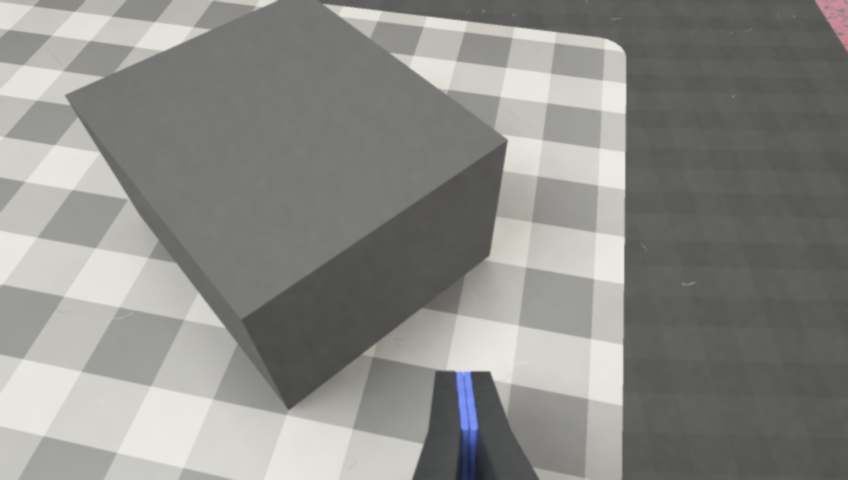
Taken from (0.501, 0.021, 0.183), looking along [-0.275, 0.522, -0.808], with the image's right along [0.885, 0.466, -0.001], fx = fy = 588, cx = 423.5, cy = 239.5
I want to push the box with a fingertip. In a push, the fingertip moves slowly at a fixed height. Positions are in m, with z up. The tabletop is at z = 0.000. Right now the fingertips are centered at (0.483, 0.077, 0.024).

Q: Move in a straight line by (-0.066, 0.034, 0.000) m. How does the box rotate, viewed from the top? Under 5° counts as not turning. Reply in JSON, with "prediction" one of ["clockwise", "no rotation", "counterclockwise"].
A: {"prediction": "no rotation"}
